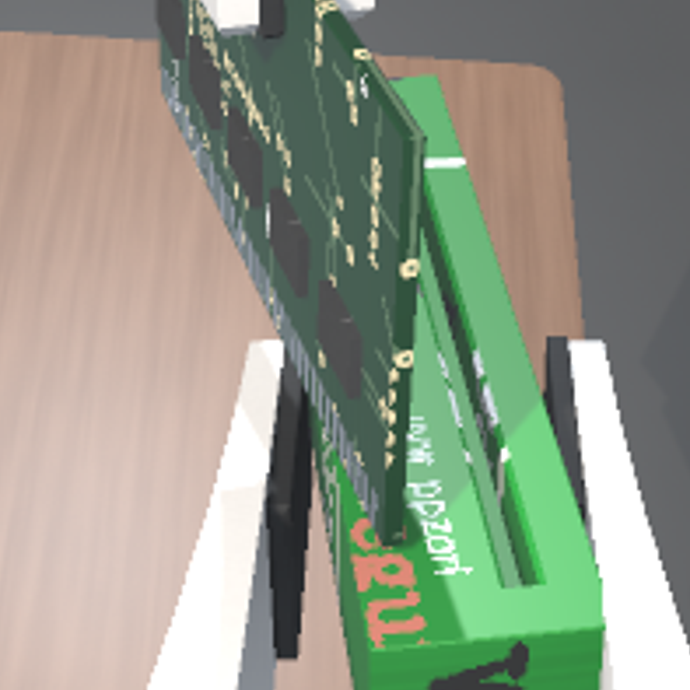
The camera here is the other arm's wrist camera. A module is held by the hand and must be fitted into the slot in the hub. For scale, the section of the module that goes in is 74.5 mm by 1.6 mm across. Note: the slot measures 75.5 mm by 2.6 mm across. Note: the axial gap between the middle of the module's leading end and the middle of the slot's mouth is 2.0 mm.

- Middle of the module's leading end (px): (263, 284)
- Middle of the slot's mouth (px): (444, 303)
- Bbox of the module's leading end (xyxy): [164, 98, 395, 537]
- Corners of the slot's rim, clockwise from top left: (377, 107), (401, 106), (537, 574), (504, 578)
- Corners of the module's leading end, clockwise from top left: (164, 100), (179, 98), (395, 533), (375, 537)
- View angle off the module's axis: 56°
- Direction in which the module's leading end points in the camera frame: [-0.06, 0.78, 0.63]
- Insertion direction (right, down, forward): [-0.02, 0.77, 0.63]
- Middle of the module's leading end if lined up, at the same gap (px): (445, 285)
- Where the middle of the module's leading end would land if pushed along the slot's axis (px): (263, 303)

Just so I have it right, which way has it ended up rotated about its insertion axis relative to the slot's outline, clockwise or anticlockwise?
Anticlockwise

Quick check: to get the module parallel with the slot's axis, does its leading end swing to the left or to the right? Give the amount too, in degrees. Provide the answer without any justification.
Right, 2°

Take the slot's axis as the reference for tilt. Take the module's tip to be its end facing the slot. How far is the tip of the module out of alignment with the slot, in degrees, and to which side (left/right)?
2 degrees, left
